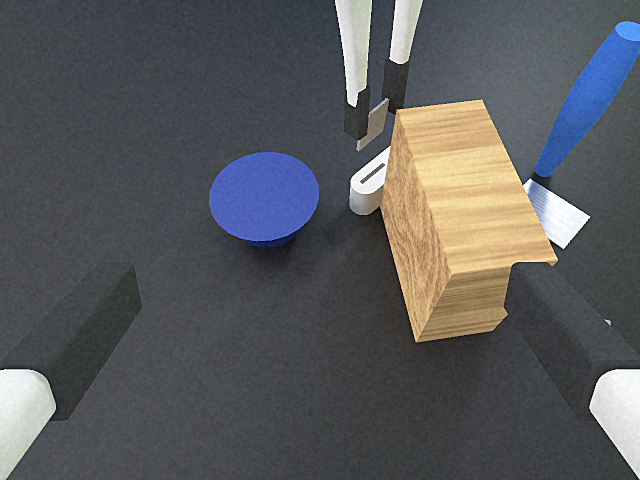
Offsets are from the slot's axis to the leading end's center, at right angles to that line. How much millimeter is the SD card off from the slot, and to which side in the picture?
4.9 mm to the left

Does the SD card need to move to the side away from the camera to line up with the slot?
No

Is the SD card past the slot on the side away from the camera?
Yes

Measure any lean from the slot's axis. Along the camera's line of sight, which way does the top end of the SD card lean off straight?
Toward the camera
